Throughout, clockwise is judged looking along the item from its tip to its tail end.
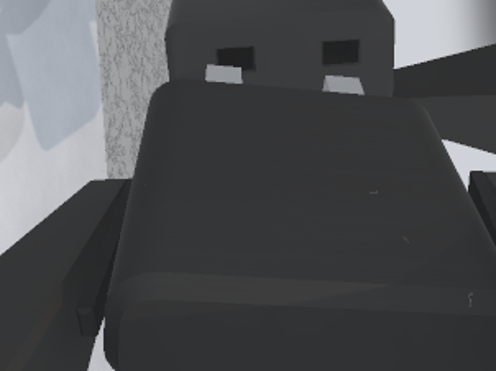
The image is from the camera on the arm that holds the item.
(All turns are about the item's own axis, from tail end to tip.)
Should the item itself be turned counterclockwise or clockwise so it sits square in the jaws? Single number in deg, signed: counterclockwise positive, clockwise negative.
-10
